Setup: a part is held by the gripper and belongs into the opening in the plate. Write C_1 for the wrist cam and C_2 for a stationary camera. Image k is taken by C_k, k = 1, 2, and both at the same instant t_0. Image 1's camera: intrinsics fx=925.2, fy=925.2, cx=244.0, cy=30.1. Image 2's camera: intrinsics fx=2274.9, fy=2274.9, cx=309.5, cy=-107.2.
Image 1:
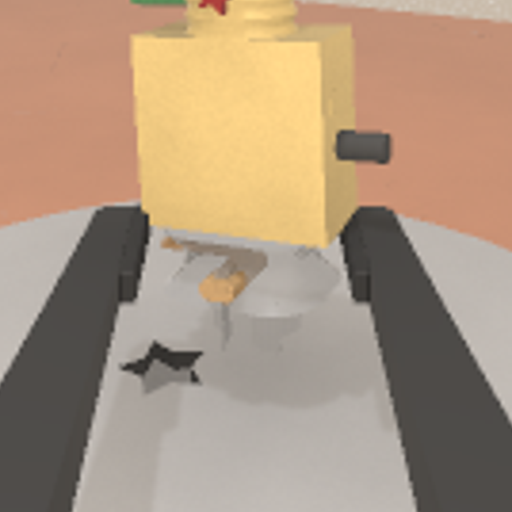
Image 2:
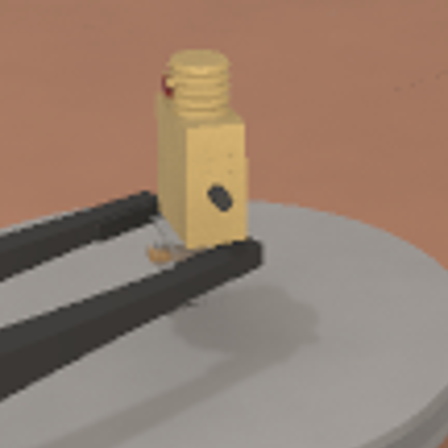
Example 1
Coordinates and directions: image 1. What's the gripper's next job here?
Tilt the part's upper end 2° right and 5° towards the camera, pivoting on its bottom. Turn it 24° counterclockwise, as seen from its upper end. Move the part 15.7 mm left and 1.7 mm away from the camera. Then guide it straight in.
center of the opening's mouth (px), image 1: (164, 367)
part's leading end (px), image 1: (255, 335)
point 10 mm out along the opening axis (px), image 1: (163, 314)
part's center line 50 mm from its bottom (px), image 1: (242, 45)
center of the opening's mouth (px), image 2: (169, 303)
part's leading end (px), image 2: (202, 300)
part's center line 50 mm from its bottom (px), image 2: (199, 117)
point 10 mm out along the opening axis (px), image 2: (167, 269)
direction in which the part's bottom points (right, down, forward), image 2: [0.00, 0.98, 0.20]
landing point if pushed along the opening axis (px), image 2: (203, 323)
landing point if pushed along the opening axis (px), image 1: (255, 370)
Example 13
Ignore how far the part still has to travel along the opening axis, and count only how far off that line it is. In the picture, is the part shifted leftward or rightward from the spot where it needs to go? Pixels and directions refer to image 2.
It's shifted rightward.
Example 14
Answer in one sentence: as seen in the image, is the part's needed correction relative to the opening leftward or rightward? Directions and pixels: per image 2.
Its needed correction is leftward.
